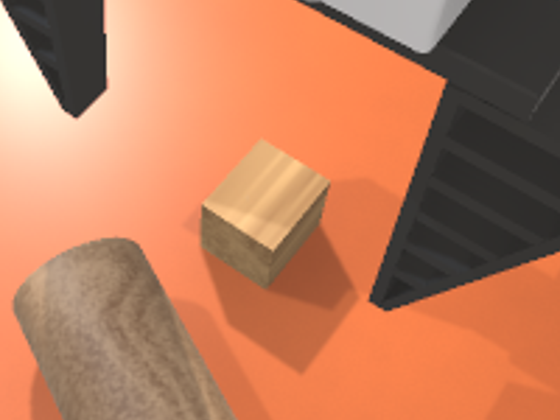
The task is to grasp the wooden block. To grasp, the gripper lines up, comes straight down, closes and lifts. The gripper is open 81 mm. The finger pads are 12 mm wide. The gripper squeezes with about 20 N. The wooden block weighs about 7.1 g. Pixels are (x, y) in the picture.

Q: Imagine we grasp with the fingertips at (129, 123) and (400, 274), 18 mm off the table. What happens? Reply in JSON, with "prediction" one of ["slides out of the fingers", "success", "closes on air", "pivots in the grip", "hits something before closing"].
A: {"prediction": "success"}
